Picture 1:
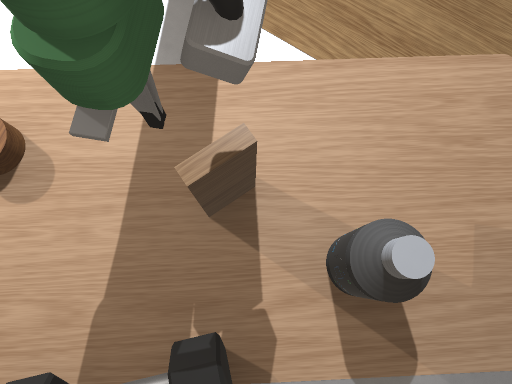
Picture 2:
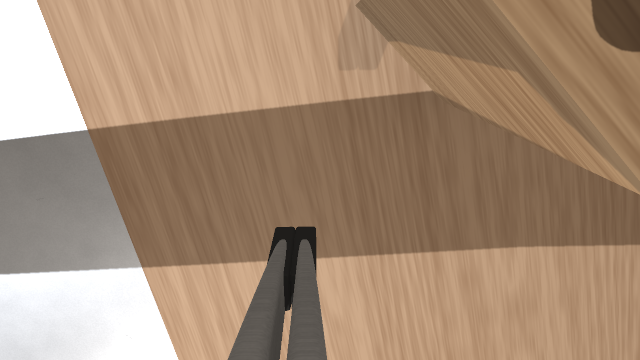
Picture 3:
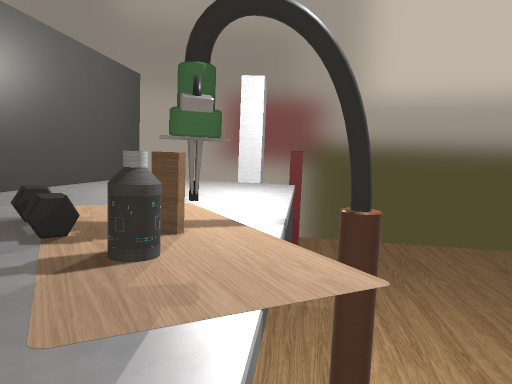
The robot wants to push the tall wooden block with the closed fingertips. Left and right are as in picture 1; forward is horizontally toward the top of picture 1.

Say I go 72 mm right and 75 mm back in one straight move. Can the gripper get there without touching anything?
No.
